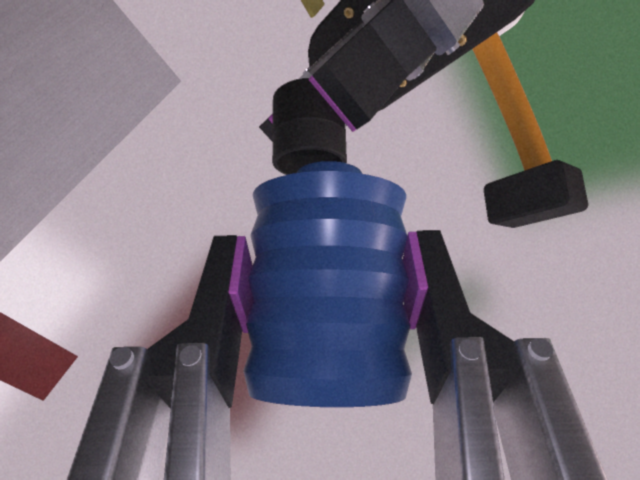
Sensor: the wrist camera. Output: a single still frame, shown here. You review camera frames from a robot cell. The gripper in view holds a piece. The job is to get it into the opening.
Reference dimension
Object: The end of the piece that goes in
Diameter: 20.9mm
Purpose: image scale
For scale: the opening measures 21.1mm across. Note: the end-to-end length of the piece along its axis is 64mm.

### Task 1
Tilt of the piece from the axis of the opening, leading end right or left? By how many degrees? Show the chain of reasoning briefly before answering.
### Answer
Leading end at [329, 174]
50 mm back along its center line: [327, 342]
If it were straight, that would be at [334, 342]
The difference has a component of 6.5 px left
At about 3.59 px/mm, that's 6.5 / 3.59 = 1.8 mm
Its rear end leans asin(1.8 / 50) = 2° that way, so its leading end points right
=> 2 deg right
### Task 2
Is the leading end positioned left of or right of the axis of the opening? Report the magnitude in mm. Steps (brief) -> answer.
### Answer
Leading end at [329, 174], opening at [309, 164]
Gap along the axis ≈ 6.1 mm
Pushed straight in, it lands at [328, 155]
Its miss has a component of 19.4 px right
Scale that way ≈ 3.15 px/mm
Offset = 19.4 / 3.15 = 6.2 mm
=> 6.2 mm right
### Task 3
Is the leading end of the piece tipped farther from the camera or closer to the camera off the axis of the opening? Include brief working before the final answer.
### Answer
If it were straight, the piece would be seen about 67° from end-on
It's seen about 68° from end-on
Its rear end leans 68 - 67 = 1° farther from the camera, so its leading end points closer to the camera
=> closer
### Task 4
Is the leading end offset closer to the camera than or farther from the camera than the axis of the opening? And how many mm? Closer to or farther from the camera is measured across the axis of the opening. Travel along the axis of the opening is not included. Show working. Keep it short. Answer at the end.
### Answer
Leading end at [329, 174], opening at [309, 164]
Gap along the axis ≈ 6.1 mm
Pushed straight in, it lands at [328, 155]
Its miss has a component of 8.1 px closer to the camera
Scale that way ≈ 1.37 px/mm
Offset = 8.1 / 1.37 = 5.9 mm
=> 5.9 mm closer
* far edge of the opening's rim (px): [310, 177]
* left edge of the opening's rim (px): [277, 165]
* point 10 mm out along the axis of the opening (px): [310, 193]
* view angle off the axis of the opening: 65 deg
